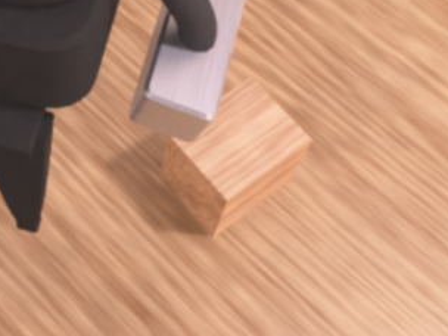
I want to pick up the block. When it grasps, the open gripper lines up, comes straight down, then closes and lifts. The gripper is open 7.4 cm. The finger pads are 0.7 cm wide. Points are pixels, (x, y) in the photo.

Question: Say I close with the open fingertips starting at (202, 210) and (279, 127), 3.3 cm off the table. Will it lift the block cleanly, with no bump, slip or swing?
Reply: Yes
